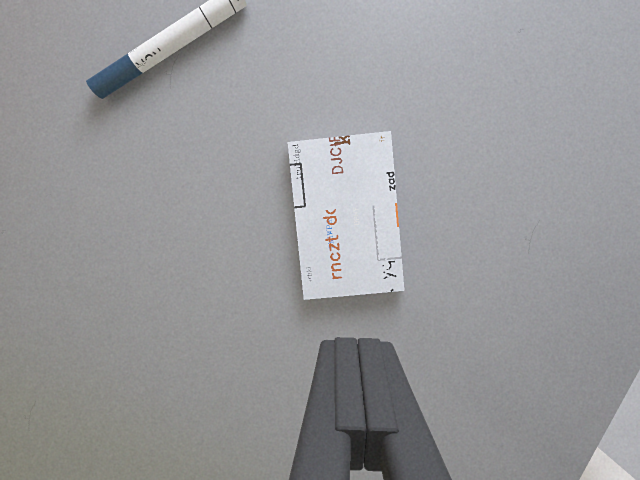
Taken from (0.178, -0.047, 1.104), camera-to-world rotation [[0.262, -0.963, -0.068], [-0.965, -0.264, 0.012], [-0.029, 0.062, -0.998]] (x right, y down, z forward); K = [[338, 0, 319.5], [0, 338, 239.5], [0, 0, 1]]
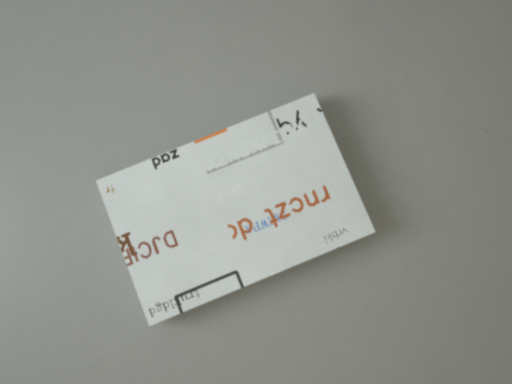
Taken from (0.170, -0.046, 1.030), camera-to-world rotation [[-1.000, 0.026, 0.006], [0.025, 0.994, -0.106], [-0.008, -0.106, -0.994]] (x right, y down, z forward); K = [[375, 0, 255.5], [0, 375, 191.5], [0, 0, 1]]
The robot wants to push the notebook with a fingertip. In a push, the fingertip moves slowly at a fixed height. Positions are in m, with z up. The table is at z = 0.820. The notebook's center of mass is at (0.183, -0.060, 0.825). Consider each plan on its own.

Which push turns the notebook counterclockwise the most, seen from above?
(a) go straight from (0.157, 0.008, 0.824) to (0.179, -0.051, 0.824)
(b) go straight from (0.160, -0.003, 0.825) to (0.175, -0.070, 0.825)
(b)

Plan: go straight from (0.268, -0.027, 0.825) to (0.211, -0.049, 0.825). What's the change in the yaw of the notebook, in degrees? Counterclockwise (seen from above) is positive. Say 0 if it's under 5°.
0

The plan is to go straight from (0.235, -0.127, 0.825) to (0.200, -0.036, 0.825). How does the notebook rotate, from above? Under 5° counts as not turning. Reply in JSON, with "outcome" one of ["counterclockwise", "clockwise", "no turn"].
{"outcome": "counterclockwise"}

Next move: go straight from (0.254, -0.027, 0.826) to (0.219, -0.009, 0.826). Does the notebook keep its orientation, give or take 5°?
No.

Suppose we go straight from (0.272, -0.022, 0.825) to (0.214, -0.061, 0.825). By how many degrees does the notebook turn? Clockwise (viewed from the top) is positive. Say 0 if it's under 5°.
10

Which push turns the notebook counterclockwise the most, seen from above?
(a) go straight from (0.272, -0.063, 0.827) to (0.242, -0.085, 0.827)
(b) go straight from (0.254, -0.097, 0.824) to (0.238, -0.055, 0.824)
(b)

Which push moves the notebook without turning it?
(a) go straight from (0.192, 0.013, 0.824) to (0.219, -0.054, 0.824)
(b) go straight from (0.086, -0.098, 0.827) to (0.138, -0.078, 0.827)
(b)

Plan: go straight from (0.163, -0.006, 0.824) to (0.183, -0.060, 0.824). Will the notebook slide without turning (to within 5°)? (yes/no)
yes

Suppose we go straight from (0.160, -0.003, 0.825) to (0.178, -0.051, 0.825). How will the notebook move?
It slides along with almost no turn.
